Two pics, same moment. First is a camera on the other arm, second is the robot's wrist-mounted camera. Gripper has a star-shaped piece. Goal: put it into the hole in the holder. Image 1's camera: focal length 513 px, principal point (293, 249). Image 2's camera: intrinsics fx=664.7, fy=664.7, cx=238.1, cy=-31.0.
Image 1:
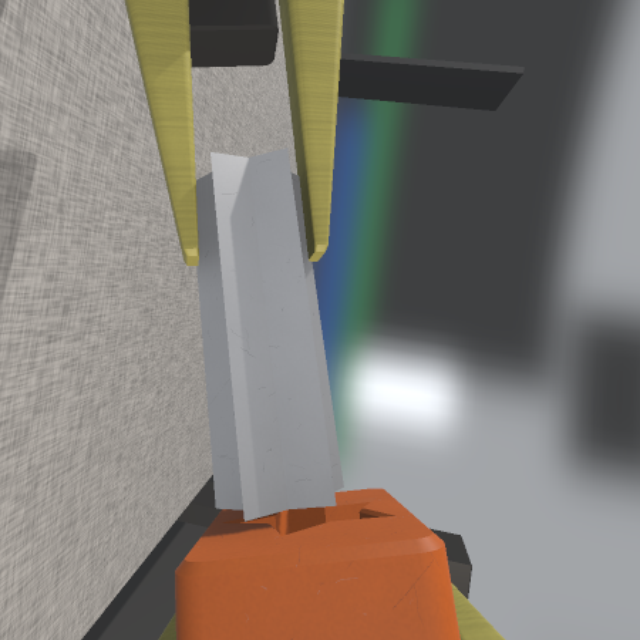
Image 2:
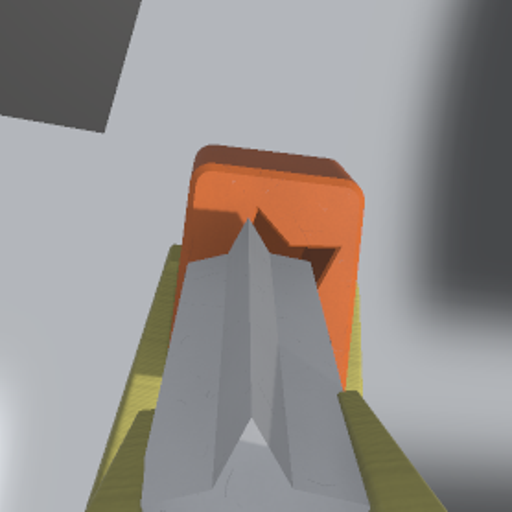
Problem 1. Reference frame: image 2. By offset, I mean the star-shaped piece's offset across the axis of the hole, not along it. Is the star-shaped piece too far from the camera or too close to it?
Too close to the camera, by 3.5 mm.

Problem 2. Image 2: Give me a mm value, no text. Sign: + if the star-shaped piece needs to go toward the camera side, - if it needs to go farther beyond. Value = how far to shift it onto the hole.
-3.5

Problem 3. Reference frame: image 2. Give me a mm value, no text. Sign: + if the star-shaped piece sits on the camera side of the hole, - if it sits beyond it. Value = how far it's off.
3.5

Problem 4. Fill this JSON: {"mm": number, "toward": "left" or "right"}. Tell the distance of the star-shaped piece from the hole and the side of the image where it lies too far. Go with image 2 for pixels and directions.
{"mm": 6.6, "toward": "left"}

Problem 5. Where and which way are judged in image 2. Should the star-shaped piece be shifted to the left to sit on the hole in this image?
No

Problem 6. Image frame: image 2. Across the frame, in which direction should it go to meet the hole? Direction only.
right

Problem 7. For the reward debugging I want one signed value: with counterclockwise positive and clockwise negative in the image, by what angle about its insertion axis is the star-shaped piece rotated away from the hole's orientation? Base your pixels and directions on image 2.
-10°

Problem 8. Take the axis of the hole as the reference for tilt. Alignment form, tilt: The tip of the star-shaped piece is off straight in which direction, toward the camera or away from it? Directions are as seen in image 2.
The tip is off straight by 2° toward the camera.

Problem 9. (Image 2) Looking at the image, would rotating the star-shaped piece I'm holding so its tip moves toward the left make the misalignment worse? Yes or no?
No

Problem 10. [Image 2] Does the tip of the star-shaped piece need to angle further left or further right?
Further left

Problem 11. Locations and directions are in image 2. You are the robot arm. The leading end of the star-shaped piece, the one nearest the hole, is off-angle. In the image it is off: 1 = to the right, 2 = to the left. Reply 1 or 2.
1
